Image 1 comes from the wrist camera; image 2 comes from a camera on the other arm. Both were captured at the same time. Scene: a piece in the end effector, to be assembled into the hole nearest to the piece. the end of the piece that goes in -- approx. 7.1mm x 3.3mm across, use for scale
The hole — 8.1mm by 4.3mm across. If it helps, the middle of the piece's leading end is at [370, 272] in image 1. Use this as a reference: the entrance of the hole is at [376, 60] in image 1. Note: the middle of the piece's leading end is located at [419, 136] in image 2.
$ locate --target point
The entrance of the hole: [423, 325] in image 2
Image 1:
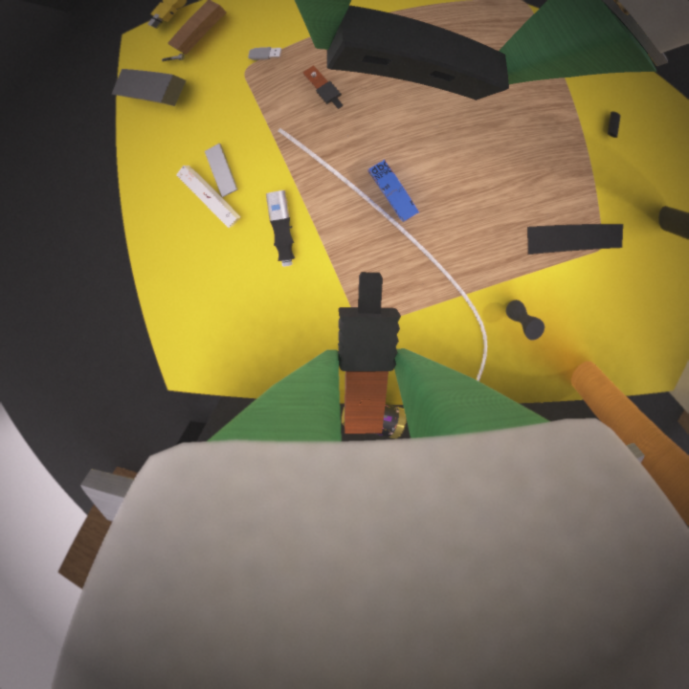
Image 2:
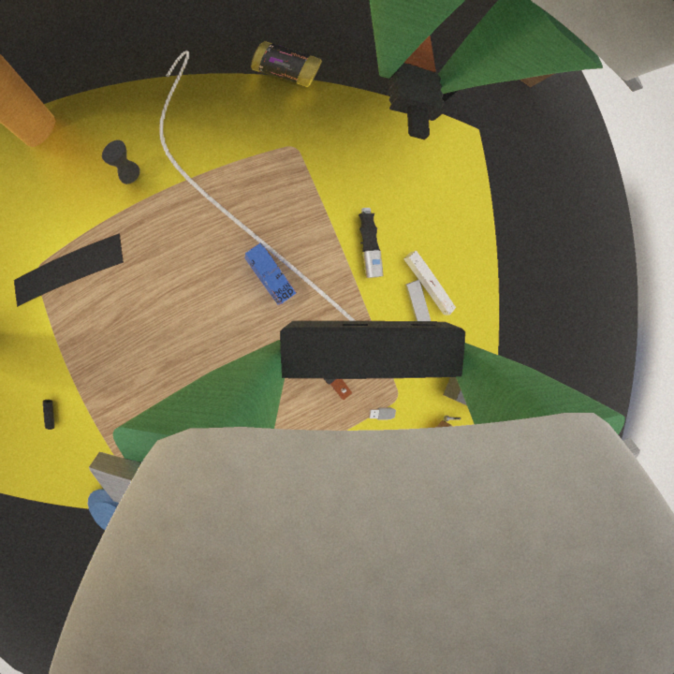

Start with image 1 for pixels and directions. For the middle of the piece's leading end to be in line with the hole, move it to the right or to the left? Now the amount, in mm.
2.1 mm right
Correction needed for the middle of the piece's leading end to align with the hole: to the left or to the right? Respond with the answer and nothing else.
Right
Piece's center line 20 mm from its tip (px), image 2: [416, 95]
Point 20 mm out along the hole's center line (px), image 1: [378, 117]
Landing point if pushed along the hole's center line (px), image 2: [423, 323]
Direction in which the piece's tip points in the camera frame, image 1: [0.02, -0.91, -0.41]
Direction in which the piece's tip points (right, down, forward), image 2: [-0.02, 0.98, 0.18]
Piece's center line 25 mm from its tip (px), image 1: [367, 346]
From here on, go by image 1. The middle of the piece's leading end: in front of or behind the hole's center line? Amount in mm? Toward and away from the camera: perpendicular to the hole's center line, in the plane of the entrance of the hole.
3.0 mm behind
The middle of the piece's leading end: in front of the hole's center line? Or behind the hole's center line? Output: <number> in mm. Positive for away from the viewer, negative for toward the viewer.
3.0
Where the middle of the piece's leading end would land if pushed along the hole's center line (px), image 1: [370, 64]
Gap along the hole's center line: 68.1 mm
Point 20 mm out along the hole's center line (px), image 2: [425, 264]
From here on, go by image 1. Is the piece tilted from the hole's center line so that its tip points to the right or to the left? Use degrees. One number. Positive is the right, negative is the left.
1
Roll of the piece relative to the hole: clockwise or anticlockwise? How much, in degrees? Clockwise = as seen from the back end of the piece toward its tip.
14° anticlockwise
